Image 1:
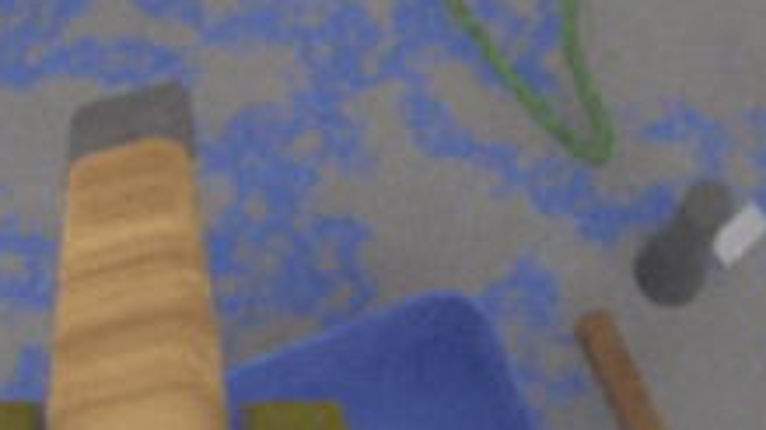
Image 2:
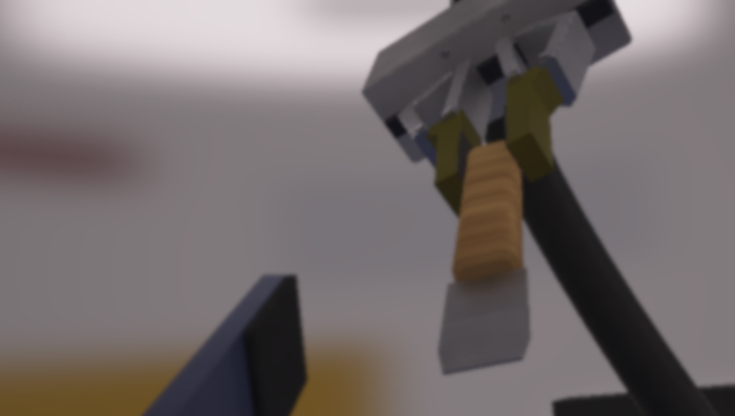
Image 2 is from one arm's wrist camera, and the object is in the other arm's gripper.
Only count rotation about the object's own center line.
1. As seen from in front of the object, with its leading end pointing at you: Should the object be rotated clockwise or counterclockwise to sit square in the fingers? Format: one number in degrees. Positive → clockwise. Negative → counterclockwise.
-15.6
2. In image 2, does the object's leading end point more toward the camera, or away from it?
Toward
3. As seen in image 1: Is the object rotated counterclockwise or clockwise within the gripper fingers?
Counterclockwise
